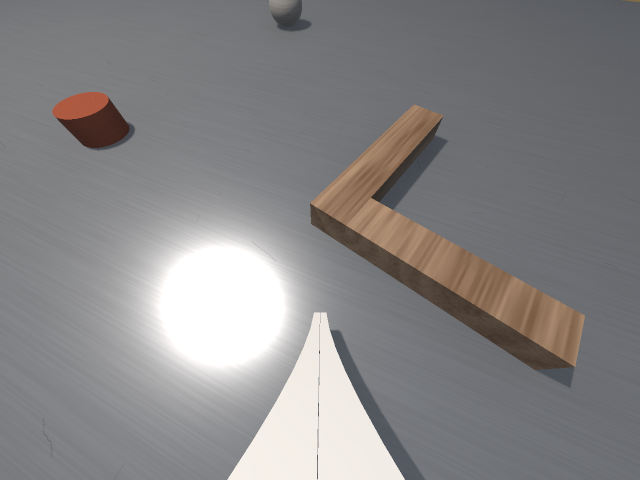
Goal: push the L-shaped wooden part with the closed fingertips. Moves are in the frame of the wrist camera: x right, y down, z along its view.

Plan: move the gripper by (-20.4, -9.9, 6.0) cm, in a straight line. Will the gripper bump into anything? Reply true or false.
false
